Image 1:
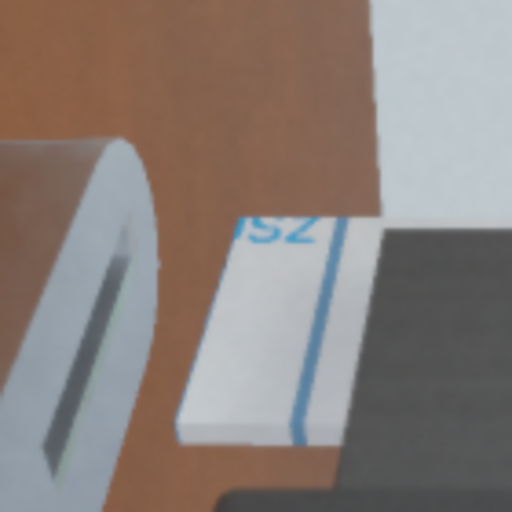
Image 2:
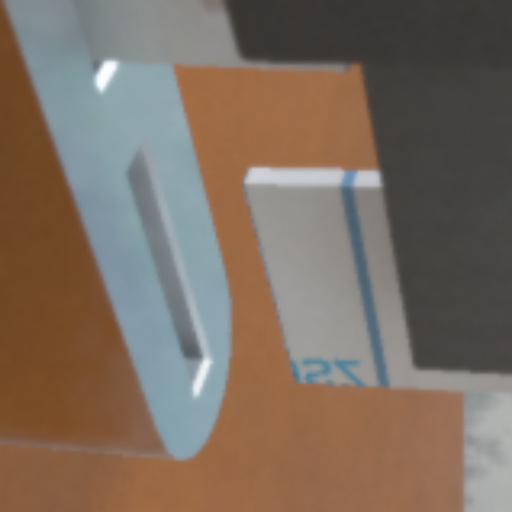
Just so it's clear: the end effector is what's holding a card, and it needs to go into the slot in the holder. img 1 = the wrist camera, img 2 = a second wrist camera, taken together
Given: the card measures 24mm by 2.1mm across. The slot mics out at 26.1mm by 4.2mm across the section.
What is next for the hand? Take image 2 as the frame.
Move the card 1.3 mm towards the camera. Then guide it straight in.
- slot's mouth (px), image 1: (97, 340)
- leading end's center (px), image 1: (210, 321)
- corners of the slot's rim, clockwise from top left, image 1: (129, 216), (138, 255), (58, 486), (45, 446)
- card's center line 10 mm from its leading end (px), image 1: (336, 321)
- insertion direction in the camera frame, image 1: [-1.00, 0.02, -0.02]
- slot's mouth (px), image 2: (173, 276)
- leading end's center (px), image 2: (272, 282)
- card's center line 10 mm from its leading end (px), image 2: (380, 287)
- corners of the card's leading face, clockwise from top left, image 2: (247, 167), (299, 366), (294, 382), (240, 183)
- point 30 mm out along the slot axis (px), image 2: (503, 299)
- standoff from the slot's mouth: 8.9 mm
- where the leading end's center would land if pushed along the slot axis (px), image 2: (178, 276)
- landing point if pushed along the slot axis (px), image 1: (97, 323)

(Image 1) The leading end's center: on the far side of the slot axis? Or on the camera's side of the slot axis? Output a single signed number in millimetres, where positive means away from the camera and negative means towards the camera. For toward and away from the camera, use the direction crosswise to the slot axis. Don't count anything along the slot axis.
0.0

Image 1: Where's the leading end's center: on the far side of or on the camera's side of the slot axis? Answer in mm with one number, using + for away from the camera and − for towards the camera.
0.0
